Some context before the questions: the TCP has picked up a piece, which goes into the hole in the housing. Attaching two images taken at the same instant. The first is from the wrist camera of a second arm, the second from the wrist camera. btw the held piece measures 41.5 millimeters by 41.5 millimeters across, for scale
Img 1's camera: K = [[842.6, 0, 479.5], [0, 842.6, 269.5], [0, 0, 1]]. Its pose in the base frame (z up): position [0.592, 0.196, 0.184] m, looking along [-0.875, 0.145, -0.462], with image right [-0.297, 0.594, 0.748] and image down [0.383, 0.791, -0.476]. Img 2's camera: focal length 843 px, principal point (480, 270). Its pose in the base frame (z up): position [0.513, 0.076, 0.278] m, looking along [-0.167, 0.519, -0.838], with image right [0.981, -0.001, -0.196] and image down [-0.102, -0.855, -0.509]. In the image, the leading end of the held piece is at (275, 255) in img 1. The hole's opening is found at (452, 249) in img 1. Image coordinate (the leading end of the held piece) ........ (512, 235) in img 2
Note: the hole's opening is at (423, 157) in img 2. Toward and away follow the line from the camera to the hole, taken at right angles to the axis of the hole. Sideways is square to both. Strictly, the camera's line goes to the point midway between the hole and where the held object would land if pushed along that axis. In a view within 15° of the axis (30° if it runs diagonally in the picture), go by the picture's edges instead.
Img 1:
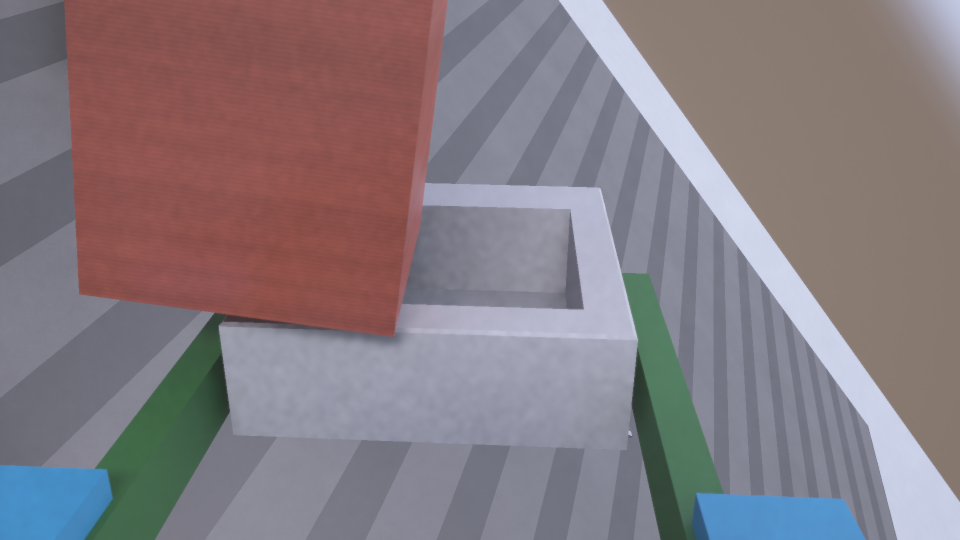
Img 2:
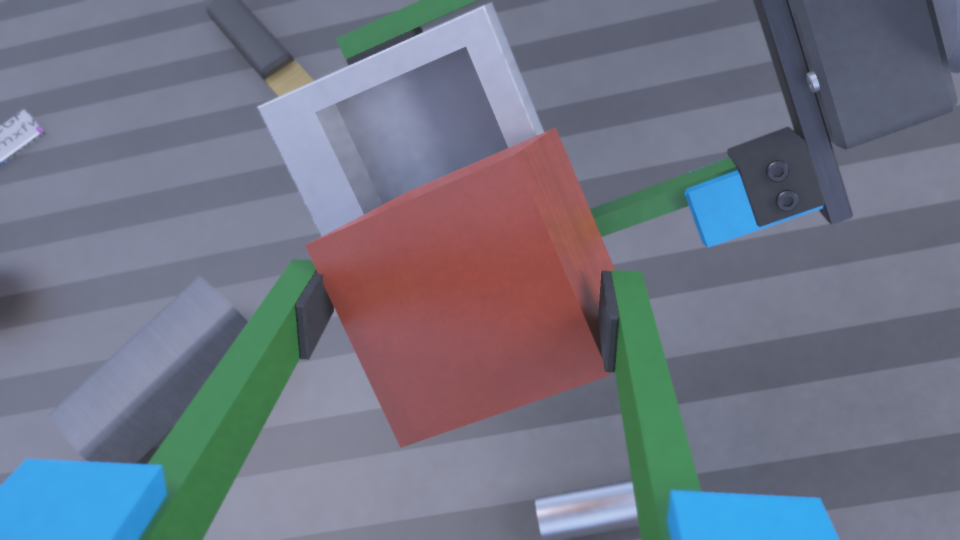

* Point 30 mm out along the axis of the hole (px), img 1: (451, 71)
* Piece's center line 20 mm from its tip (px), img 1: (281, 130)
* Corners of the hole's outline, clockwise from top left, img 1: (353, 203), (570, 209), (584, 309), (300, 300)
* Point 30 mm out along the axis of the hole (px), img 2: (400, 186)
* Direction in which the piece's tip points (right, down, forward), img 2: [0.18, -0.23, 0.96]
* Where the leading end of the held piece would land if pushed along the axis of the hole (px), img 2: (513, 231)
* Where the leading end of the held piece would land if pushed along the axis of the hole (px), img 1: (277, 279)
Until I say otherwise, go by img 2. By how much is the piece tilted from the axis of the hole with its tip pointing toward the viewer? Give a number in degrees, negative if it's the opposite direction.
-4
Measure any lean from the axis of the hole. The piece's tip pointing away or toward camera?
away
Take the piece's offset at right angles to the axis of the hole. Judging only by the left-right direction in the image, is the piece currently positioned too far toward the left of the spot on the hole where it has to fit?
No
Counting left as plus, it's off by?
-29 mm
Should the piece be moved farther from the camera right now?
No
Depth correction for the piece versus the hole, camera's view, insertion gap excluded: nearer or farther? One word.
nearer
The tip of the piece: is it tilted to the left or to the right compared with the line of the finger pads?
Right
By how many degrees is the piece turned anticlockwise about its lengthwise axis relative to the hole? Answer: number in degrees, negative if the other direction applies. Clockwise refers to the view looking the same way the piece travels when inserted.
2
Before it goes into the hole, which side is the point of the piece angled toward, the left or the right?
It's angled toward the right.
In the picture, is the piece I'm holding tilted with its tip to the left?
No
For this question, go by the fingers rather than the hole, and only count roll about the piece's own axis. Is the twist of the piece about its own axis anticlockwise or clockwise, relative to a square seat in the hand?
Anticlockwise
